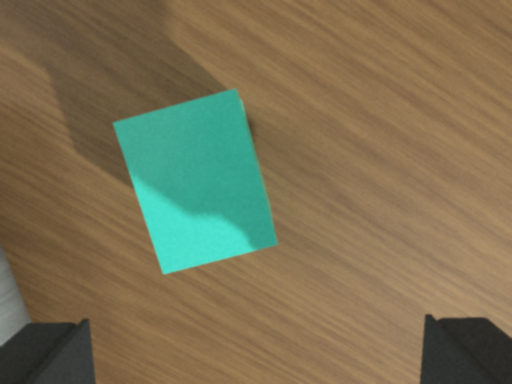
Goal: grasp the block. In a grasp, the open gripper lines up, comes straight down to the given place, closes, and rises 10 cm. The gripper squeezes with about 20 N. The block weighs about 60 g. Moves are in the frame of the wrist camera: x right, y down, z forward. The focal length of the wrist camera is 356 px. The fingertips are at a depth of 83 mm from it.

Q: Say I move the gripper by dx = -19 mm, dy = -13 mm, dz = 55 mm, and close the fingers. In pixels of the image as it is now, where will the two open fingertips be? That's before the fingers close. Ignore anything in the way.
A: (109, 256) and (306, 254)

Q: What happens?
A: It slips out as the fingers close.
